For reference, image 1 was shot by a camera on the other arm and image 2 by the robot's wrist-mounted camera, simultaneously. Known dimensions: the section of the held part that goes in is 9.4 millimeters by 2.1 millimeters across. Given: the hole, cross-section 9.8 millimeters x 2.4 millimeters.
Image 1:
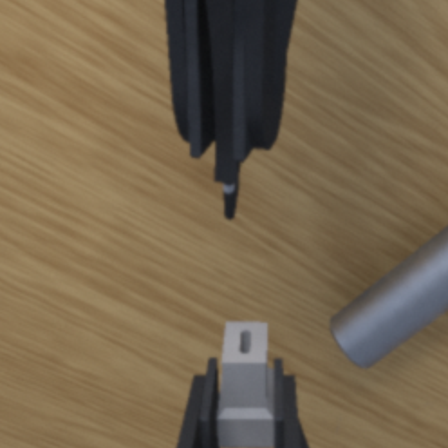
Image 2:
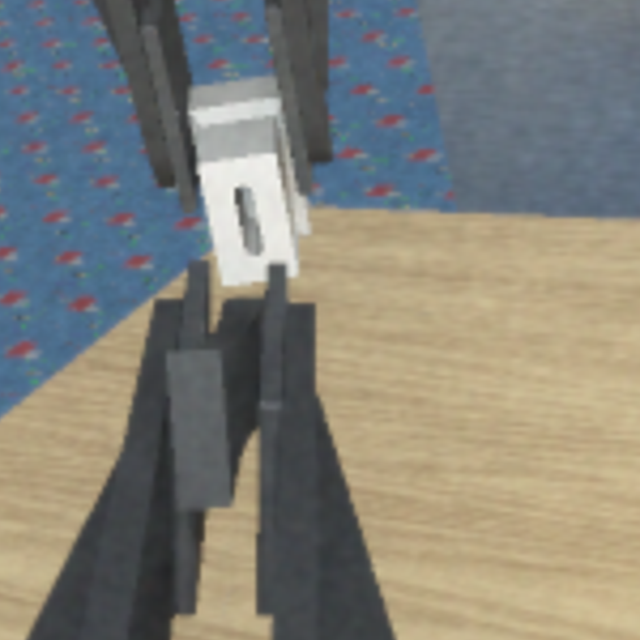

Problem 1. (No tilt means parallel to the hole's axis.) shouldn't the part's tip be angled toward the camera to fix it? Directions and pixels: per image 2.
yes
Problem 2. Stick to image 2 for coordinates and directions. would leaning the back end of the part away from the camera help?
yes
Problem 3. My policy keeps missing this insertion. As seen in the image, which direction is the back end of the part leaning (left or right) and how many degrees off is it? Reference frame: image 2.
Left, 6 degrees
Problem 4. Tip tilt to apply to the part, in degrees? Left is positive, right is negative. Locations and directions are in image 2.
+6°
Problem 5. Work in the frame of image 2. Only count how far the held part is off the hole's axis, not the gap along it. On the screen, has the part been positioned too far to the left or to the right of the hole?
It has been positioned too far to the right.
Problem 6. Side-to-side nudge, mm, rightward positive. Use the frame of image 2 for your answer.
-2 mm
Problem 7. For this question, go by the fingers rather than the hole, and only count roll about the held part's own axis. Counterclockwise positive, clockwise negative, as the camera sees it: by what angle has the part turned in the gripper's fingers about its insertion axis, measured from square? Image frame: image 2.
5°
